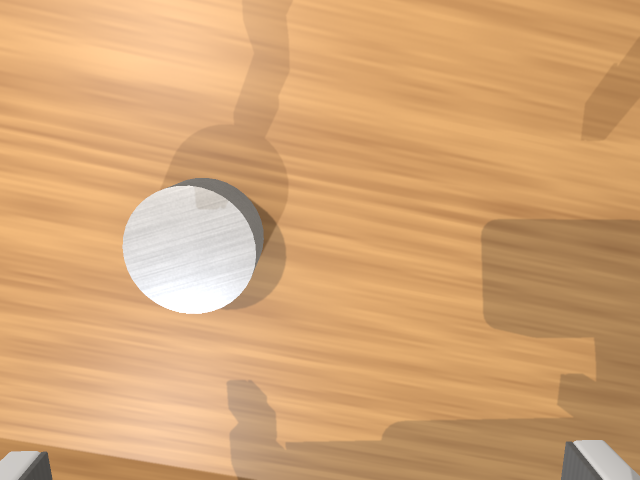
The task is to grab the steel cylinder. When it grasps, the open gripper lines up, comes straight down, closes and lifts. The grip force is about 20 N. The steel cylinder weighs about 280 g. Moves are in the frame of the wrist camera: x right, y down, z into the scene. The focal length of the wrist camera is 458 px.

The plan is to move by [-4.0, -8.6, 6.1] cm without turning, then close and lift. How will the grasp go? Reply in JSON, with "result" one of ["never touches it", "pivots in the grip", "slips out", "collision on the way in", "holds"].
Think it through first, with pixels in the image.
Open fingertips: [39, 138] and [354, 132]
Their height above the table: 0.8 cm
Way in: clear.
Between the pads: nothing. They close 0.9 cm to the side of it.
Answer: {"result": "never touches it"}

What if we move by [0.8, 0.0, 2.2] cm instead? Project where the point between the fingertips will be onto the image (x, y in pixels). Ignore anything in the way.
[338, 427]

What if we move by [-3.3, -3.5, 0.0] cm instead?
[155, 307]

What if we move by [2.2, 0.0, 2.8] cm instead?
[391, 419]
